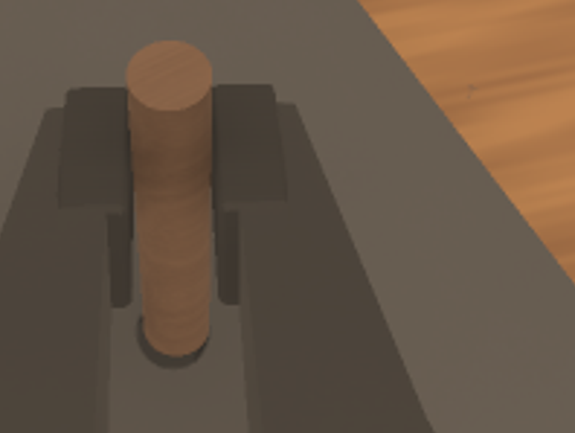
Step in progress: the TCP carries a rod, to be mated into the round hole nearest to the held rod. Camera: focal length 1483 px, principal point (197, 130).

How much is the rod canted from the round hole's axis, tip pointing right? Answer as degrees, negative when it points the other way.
7
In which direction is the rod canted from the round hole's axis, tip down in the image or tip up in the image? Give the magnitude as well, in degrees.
16 degrees down
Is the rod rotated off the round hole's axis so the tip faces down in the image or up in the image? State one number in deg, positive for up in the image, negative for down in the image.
-16
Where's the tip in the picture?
(176, 325)
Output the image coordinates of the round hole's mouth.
(172, 331)
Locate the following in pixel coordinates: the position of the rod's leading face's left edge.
(143, 326)
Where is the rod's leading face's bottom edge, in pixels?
(176, 355)
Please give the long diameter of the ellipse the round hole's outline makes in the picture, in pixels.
71
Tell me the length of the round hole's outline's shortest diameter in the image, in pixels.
70
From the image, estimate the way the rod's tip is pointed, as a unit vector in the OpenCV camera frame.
[0.00, 0.55, 0.83]
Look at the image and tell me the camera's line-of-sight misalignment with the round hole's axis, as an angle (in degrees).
11
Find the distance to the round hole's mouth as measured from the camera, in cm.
16.2 cm
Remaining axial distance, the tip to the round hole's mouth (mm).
Unclear from nearly end-on: roughly 0 to 6 mm. A look from the side would help.
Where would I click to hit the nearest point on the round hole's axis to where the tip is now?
(176, 326)
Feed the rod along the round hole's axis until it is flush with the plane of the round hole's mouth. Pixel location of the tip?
(172, 331)
